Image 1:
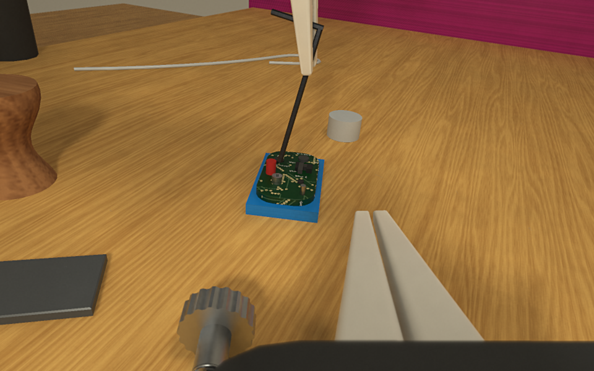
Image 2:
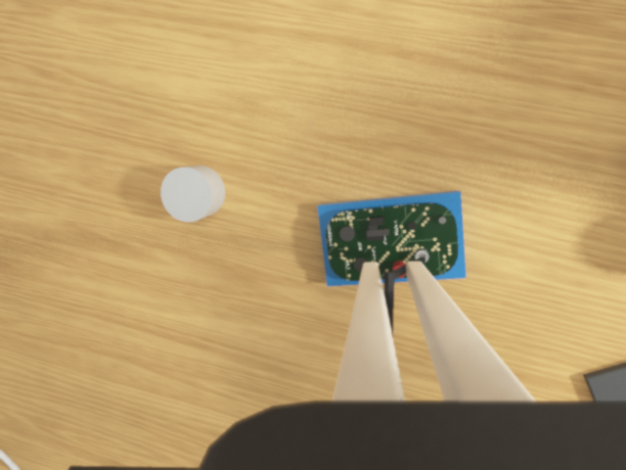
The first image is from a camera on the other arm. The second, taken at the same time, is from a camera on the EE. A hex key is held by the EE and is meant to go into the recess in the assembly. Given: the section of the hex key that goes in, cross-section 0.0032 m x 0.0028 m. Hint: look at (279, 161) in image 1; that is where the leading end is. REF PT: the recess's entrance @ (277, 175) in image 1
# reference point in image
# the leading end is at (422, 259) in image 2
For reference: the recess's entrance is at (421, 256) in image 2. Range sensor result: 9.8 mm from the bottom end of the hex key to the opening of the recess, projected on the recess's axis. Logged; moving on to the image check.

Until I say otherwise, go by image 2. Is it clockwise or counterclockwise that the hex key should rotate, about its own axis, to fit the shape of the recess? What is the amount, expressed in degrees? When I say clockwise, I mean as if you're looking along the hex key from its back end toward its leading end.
Unclear from this view: somewhere between 10.0° clockwise and 26.0° counterclockwise. A closer look or another angle would help.
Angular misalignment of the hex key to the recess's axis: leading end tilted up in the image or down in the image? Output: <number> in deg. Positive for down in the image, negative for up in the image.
10.4
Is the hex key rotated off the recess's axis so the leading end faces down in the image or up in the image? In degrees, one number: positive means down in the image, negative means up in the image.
10.4
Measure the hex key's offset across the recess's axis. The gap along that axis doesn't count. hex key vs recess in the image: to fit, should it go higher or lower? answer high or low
low
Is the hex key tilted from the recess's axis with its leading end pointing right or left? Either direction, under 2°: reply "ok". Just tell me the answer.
Right
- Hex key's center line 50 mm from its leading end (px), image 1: (304, 81)
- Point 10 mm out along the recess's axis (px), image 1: (277, 161)
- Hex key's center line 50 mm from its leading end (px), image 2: (405, 269)
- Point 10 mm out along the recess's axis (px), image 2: (423, 262)
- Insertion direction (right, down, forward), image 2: [0.19, -0.20, 0.96]
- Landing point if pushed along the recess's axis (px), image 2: (421, 254)
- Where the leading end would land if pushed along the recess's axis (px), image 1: (278, 175)
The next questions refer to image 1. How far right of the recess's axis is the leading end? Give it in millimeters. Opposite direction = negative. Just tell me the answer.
1.0
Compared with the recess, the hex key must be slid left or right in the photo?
Left
